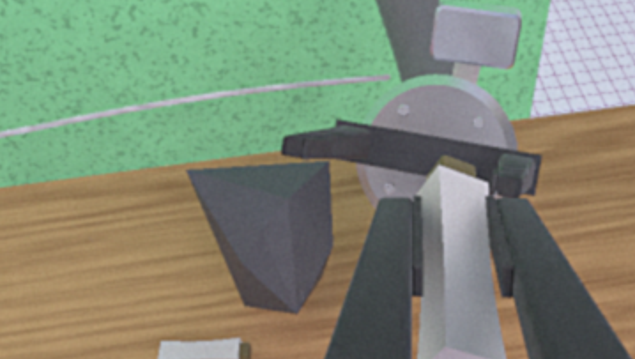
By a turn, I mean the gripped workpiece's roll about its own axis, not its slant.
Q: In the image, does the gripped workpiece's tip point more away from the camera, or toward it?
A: away

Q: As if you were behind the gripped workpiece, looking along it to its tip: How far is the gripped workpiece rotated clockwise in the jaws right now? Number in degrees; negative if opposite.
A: 27

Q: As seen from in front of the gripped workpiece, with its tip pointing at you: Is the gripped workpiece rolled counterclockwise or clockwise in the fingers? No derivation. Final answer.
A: counterclockwise
